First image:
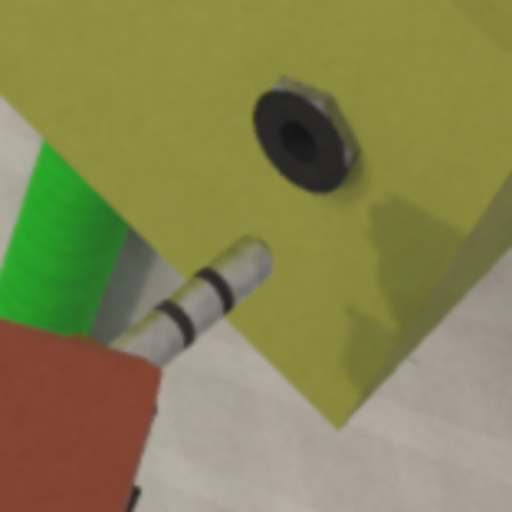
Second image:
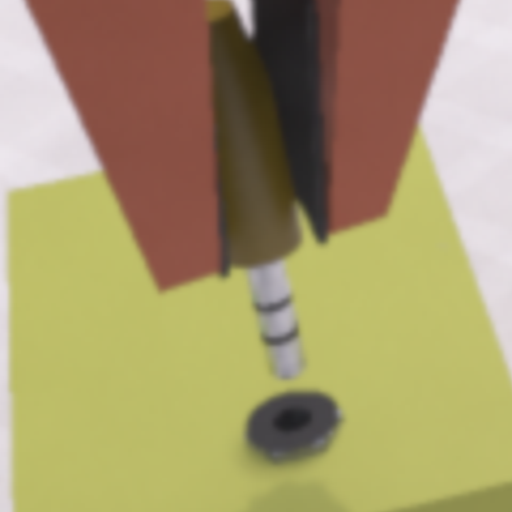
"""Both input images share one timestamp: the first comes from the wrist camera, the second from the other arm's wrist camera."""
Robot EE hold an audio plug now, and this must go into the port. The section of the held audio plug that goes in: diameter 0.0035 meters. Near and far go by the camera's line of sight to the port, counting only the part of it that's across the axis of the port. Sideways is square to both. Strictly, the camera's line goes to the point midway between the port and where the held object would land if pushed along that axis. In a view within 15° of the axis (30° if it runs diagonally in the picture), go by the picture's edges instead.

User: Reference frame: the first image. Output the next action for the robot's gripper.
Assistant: Move the audio plug 4.2 mm up in the image and 1.6 mm farther from the camera. Then guide it straight in.
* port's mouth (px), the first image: [299, 141]
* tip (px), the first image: [260, 252]
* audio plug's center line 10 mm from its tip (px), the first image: [150, 345]
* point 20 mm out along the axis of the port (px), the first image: [91, 317]
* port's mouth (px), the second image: [292, 419]
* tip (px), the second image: [289, 371]
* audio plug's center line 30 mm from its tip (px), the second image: [221, 84]
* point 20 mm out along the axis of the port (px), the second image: [252, 247]
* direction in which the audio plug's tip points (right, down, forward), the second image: [0.11, 0.85, 0.51]
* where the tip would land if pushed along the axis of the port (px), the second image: [306, 446]
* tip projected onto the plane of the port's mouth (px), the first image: [344, 176]

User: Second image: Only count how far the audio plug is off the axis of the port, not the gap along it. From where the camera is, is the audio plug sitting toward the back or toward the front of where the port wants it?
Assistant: front

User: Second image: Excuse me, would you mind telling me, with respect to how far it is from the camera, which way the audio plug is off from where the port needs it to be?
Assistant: Too near the camera

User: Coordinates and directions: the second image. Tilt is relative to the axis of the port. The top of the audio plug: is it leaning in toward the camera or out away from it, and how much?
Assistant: Out away from the camera, 2 degrees

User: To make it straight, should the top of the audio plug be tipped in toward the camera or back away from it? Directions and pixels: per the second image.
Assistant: It should be tipped 2 degrees in toward the camera.
